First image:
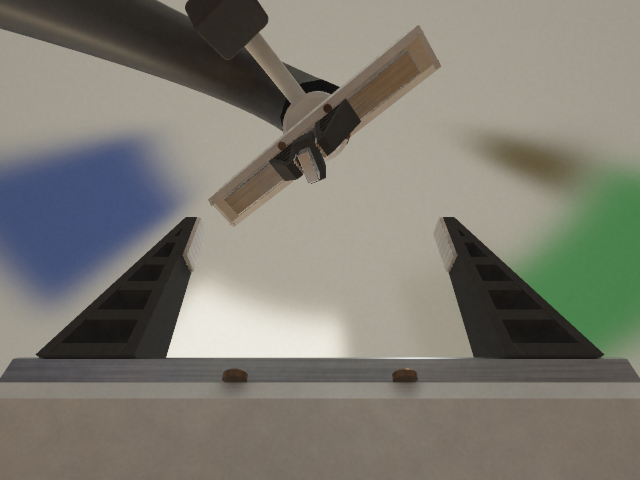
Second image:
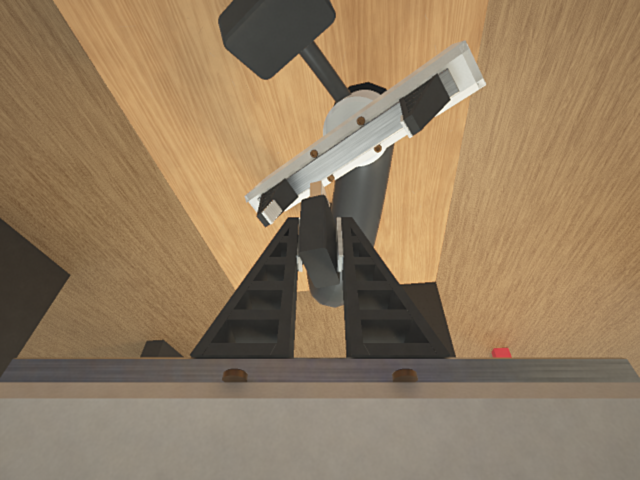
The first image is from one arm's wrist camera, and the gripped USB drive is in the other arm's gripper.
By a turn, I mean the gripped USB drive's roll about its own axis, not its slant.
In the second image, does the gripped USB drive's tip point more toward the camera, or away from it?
Away

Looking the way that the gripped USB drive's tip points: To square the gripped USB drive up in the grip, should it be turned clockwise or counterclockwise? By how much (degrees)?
16° clockwise

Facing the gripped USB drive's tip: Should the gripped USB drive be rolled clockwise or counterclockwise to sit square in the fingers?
Counterclockwise

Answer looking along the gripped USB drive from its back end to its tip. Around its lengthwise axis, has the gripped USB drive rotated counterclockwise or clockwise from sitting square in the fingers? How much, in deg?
16° counterclockwise

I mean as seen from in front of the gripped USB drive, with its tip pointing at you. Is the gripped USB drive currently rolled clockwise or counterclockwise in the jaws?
Clockwise
